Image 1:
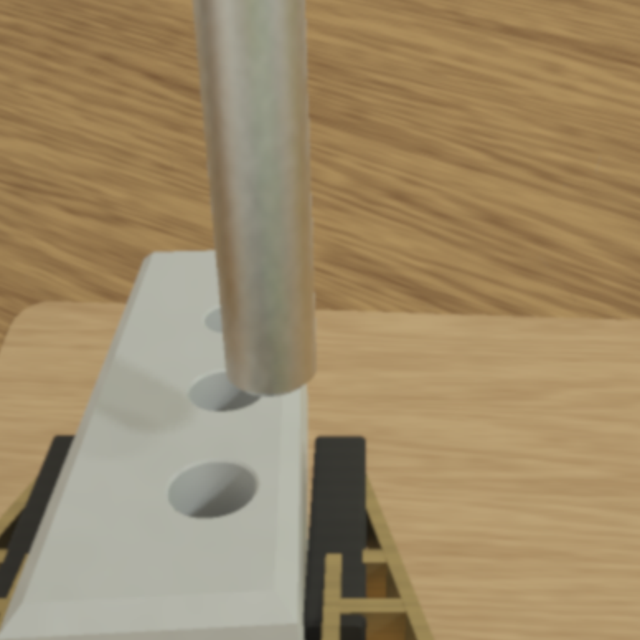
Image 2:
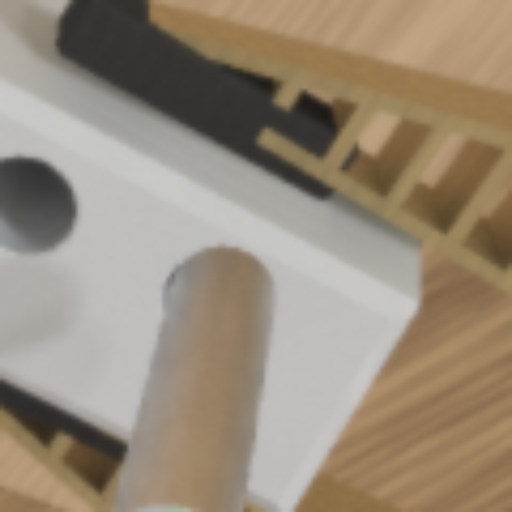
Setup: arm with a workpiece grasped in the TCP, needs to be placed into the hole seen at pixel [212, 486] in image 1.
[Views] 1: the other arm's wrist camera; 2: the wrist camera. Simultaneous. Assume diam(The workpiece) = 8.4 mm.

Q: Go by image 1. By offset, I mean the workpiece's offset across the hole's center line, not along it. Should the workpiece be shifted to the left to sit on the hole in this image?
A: Yes

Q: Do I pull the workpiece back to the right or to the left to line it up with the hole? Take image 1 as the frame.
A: left

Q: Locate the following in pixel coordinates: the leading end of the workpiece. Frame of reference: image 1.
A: (272, 376)

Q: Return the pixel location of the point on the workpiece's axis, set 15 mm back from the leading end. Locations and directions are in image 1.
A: (262, 226)

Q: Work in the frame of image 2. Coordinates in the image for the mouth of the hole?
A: (211, 304)

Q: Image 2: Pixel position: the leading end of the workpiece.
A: (225, 291)

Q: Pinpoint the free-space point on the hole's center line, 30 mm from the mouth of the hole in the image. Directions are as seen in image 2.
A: (176, 459)

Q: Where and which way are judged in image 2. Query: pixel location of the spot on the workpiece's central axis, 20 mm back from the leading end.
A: (202, 396)

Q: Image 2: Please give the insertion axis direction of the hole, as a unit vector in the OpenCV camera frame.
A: [-0.04, -0.47, 0.88]

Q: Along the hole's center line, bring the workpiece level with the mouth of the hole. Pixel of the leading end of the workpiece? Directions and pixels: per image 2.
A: (236, 238)

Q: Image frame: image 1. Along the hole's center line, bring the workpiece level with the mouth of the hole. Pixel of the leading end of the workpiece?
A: (278, 478)
